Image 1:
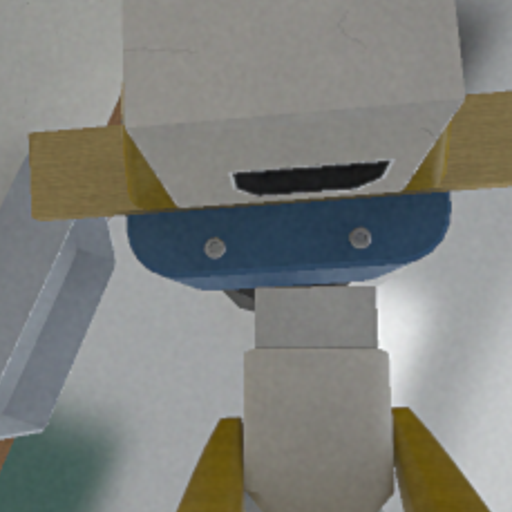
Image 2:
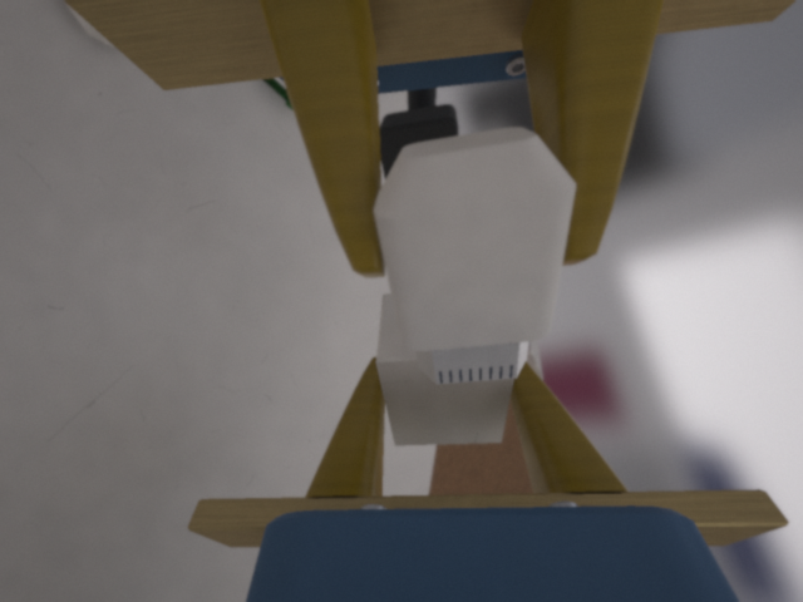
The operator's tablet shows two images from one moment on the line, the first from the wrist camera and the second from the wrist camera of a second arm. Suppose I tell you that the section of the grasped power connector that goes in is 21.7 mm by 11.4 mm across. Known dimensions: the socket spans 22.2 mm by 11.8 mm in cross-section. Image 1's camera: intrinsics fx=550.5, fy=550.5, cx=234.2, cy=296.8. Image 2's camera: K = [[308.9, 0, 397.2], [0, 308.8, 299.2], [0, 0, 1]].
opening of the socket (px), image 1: (308, 180)
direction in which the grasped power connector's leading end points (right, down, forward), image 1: [0.00, -0.99, 0.16]
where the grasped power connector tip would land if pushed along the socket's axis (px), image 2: (468, 399)
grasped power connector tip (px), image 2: (470, 360)
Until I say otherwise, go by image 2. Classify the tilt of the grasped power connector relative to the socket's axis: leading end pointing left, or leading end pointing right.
right
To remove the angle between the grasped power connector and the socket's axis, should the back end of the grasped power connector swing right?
yes
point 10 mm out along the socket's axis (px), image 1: (313, 245)
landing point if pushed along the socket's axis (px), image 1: (308, 220)
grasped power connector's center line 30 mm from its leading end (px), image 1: (316, 454)
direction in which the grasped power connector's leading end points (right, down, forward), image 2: [0.16, 0.80, 0.58]
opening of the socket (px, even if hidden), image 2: (452, 330)
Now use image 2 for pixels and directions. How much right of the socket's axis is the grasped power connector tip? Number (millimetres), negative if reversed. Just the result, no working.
5
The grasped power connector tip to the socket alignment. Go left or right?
left
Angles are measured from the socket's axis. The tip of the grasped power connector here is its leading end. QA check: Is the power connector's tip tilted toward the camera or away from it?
The tip is tilted 2° toward the camera.
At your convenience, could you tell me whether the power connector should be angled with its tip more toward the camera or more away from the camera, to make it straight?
Away
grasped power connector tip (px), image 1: (313, 291)
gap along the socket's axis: 14 mm
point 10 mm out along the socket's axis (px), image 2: (452, 303)
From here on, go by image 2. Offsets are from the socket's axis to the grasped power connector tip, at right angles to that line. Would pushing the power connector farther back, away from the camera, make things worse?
No
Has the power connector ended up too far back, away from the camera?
No
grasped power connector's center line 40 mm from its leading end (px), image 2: (464, 153)
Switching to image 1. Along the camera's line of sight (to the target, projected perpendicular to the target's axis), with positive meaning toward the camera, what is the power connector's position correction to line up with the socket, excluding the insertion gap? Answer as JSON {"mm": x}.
{"mm": 24}
